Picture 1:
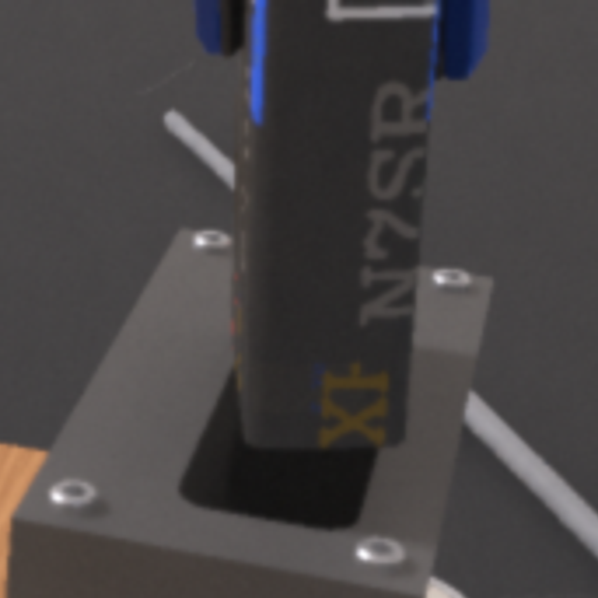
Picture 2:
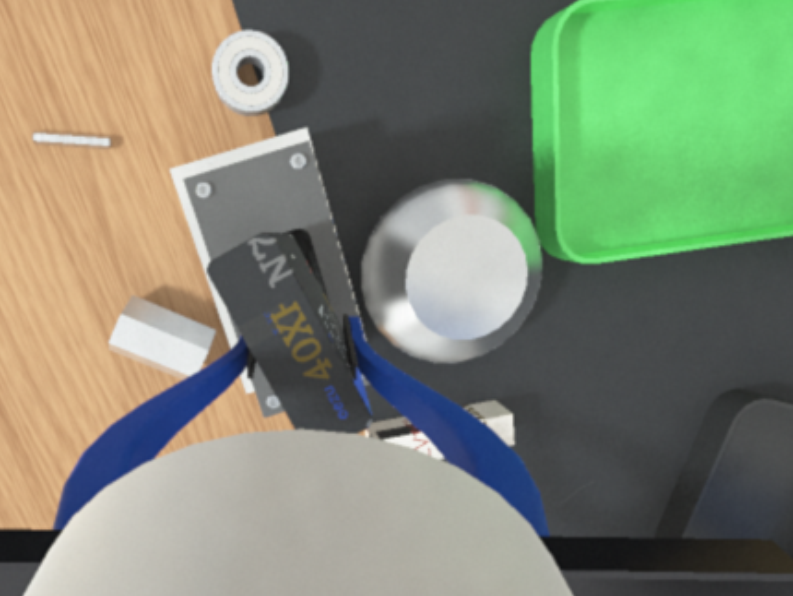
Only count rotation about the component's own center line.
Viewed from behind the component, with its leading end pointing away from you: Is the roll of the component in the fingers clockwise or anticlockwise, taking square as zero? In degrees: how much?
Anticlockwise, 29°
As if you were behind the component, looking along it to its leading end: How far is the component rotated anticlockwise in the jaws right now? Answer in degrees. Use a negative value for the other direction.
29
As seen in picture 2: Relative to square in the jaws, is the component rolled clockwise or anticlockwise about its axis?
Anticlockwise
